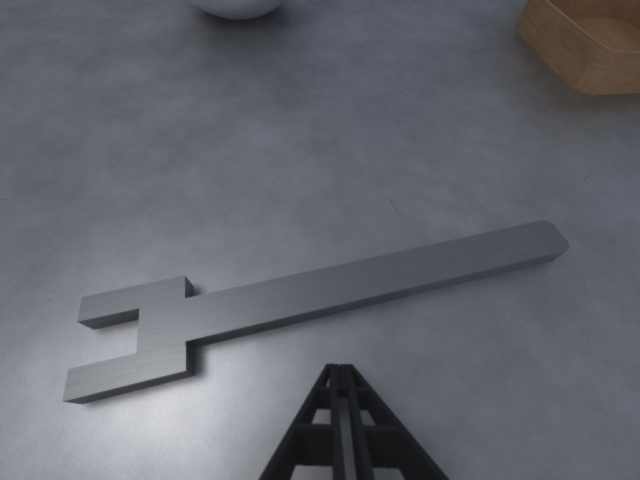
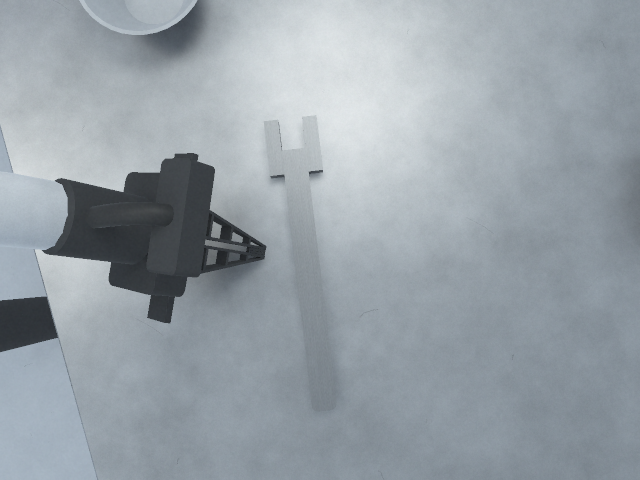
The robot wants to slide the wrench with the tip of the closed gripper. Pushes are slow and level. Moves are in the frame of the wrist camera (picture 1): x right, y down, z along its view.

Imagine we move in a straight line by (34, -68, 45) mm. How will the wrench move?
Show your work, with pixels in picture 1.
The push goes from (339, 368) to (389, 226).
In picture 1, it goes mostly up.
The center of mass is at (322, 292).
The push's line passes right of the center of mass.
Pushing up, right of the center of mass, turns it counterclockwise.
Answer: It slides, and turns counterclockwise by about 20° (seen from above).

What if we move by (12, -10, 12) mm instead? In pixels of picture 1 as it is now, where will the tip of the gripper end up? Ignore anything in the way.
(360, 339)
